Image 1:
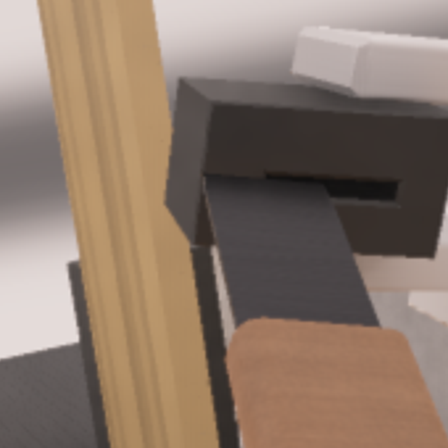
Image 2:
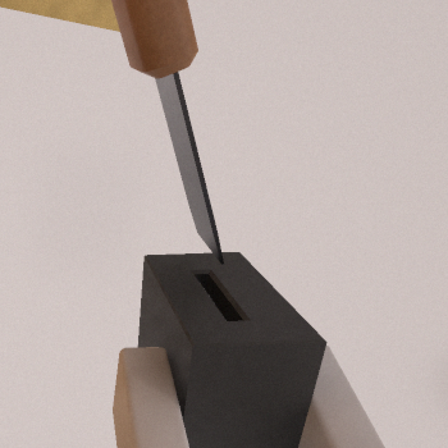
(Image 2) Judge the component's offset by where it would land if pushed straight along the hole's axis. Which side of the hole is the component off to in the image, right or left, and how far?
Left, 3.1 mm

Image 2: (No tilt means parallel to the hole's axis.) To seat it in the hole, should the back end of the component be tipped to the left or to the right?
right

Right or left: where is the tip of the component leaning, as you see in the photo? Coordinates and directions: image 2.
right

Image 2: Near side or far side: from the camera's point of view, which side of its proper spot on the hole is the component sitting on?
Far side

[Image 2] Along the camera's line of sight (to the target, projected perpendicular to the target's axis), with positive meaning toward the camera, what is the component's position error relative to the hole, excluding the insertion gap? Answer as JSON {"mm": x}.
{"mm": -13.4}

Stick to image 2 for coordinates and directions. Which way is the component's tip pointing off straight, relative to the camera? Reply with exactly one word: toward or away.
away

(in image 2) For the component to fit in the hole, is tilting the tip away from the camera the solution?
No

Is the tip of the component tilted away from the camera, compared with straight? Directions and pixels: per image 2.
Yes
